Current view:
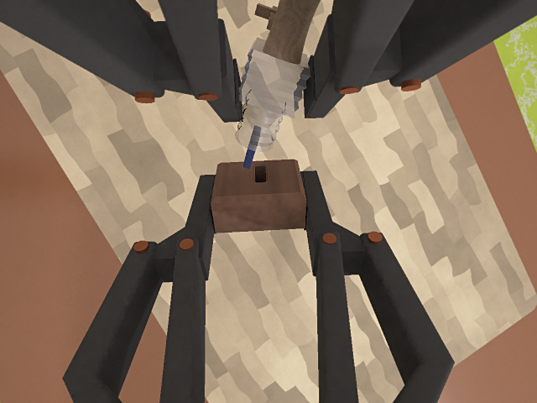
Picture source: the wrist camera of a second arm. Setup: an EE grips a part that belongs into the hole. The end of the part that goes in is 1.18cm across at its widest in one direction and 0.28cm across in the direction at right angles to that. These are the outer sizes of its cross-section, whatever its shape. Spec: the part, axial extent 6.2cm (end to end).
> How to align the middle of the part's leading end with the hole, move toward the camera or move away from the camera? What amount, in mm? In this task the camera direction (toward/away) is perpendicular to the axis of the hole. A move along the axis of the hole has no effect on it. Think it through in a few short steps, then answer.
Tip at (247, 161), hole at (260, 172)
Gap along the axis ≈ 6.5 mm
Pushed straight in, it lands at (248, 175)
Its miss has a component of 2.2 px toward the camera
Scale that way ≈ 1.29 px/mm
Offset = 2.2 / 1.29 = 1.7 mm
Answer: away, 1.7 mm
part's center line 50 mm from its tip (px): (290, 24)
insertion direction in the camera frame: [0.03, 0.82, 0.57]
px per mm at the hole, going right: 2.5
